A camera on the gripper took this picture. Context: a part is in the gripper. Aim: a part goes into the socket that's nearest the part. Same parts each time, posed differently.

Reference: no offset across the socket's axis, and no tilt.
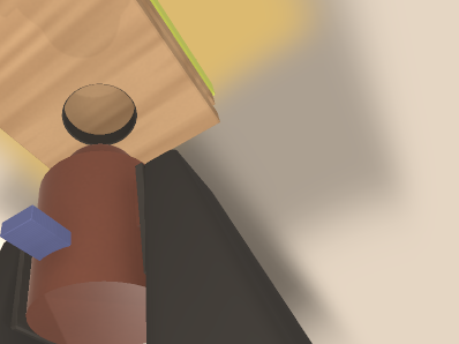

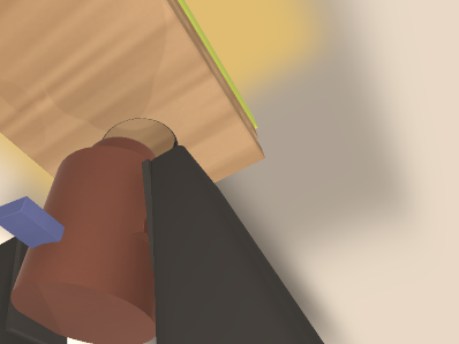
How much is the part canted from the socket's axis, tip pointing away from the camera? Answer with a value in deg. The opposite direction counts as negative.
-5

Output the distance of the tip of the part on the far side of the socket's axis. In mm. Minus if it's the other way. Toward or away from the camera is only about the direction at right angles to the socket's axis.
-4.0

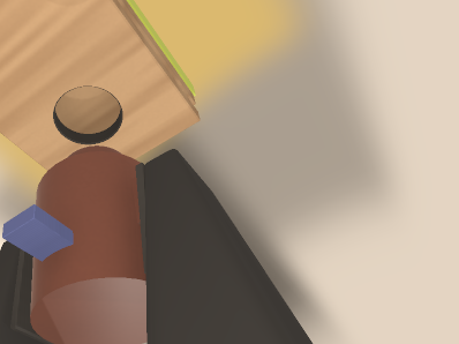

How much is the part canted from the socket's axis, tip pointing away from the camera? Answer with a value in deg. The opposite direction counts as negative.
1

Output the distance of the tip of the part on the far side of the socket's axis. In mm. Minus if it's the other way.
-3.8

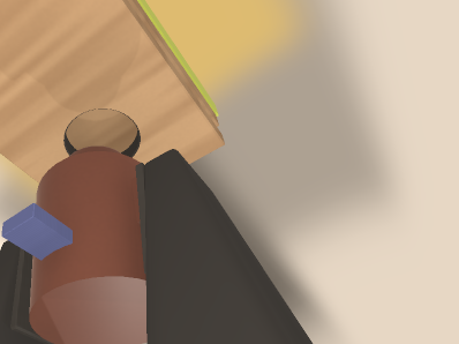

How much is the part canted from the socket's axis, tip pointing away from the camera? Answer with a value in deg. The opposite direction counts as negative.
1

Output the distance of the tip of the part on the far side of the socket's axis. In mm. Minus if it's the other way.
-1.0

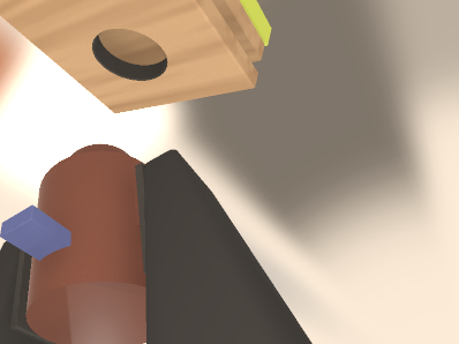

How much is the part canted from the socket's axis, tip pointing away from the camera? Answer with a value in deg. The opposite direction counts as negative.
28

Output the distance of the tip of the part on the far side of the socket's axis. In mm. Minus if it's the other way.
-1.7

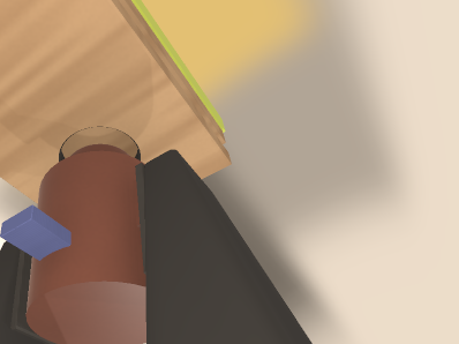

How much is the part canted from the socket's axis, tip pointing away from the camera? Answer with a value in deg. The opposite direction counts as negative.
0

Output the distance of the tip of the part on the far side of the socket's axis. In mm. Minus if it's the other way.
0.0

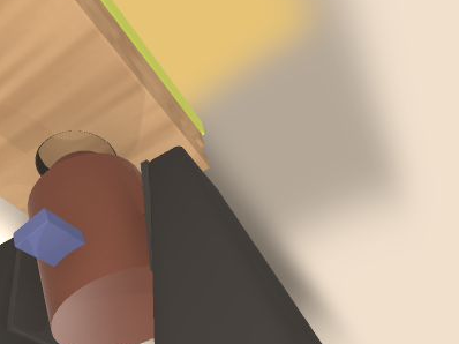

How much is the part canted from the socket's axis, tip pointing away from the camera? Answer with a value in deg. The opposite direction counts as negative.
6

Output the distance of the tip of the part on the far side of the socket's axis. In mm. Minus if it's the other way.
1.6

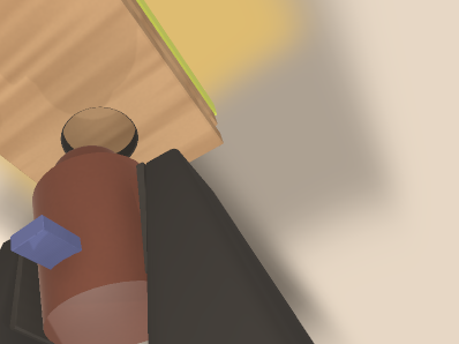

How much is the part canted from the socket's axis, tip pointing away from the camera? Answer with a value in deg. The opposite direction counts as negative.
-2

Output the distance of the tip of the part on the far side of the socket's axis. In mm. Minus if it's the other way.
-0.7
